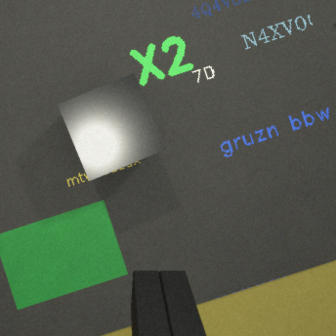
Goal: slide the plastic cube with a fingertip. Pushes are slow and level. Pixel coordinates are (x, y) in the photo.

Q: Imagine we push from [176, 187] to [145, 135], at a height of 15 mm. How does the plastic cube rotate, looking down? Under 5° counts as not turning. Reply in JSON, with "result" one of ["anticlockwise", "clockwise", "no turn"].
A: {"result": "anticlockwise"}
